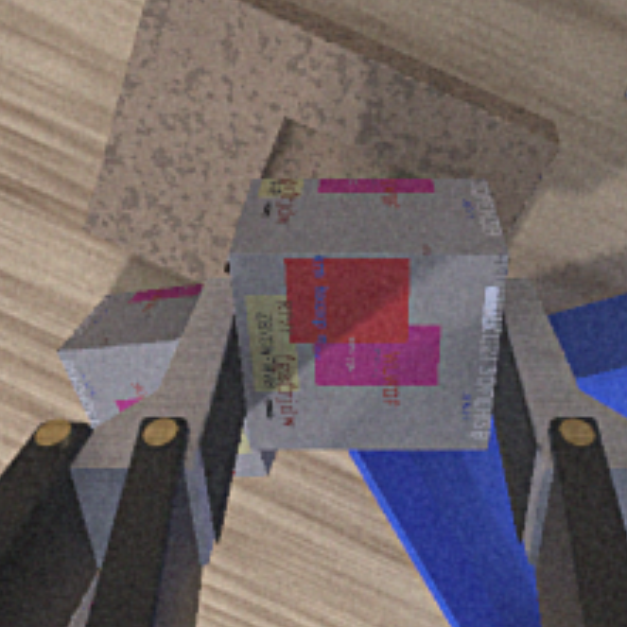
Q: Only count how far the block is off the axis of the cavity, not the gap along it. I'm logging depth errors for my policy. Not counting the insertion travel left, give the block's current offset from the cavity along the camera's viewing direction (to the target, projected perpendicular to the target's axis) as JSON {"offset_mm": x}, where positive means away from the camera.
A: {"offset_mm": -6}
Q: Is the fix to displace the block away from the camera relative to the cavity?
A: Yes
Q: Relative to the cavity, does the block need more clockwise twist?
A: Yes.
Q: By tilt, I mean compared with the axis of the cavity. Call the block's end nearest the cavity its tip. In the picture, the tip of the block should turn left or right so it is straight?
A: right
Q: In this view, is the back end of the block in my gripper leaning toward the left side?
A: No
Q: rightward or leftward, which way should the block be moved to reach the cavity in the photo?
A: leftward
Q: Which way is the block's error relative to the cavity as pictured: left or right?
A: Right
